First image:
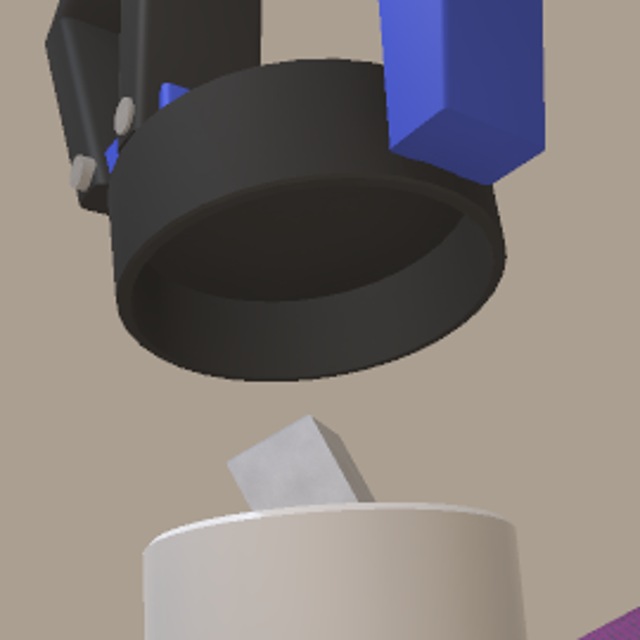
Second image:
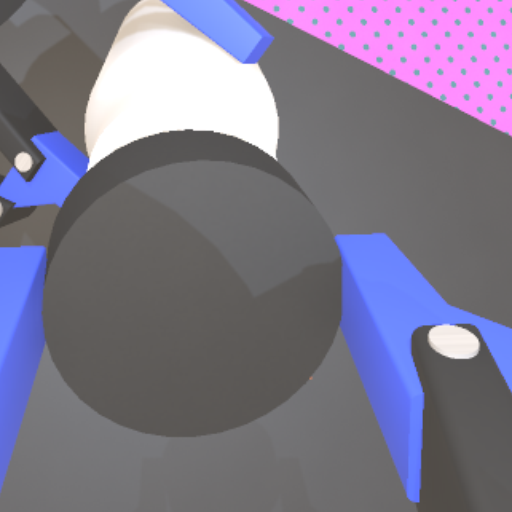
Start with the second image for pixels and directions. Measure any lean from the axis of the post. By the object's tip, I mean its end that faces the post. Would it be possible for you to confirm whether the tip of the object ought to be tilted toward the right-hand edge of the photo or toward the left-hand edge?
It ought to be tilted toward the right-hand edge.
